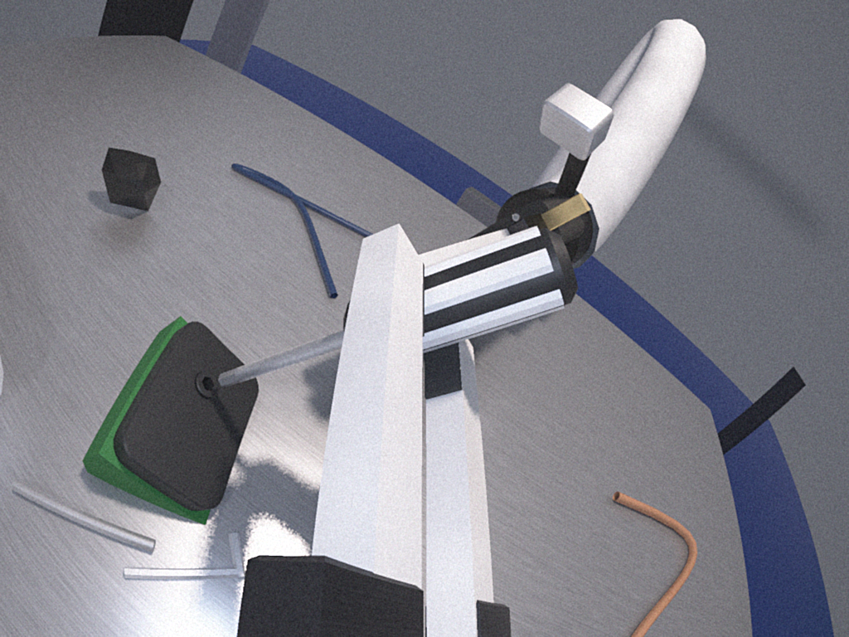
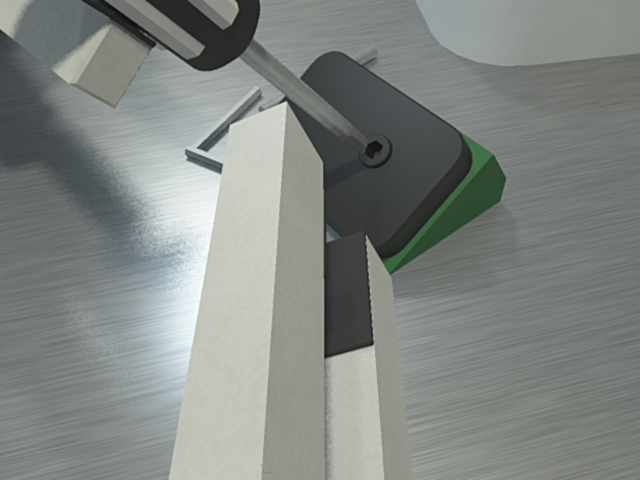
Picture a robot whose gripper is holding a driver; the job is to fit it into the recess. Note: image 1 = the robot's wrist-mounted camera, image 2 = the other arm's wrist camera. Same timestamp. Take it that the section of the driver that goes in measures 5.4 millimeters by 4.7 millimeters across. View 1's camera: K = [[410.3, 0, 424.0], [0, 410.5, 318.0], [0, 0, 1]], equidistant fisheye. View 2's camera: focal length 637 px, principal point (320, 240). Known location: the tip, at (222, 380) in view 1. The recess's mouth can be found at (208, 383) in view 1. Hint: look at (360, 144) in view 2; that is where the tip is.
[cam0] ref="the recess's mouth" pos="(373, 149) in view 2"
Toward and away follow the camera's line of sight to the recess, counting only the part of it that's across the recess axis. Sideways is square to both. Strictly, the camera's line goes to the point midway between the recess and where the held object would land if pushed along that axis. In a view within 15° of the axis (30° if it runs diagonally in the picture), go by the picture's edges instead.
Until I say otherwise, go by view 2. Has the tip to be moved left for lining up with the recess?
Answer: no
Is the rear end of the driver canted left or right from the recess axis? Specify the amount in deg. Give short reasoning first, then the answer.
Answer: Tip at (360, 144)
50 mm back along its center line: (260, 60)
If it were straight, that would be at (274, 52)
The difference has a component of 15.3 px left
At about 4.4 px/mm, that's 15.3 / 4.4 = 3.5 mm
Its rear end leans asin(3.5 / 50) = 4° that way, so its tip points right
Final answer: left, 4°
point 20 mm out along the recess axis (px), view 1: (239, 368)
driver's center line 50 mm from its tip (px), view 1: (325, 344)
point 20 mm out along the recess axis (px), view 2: (346, 119)
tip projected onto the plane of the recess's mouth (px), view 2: (370, 154)
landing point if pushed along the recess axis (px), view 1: (211, 386)
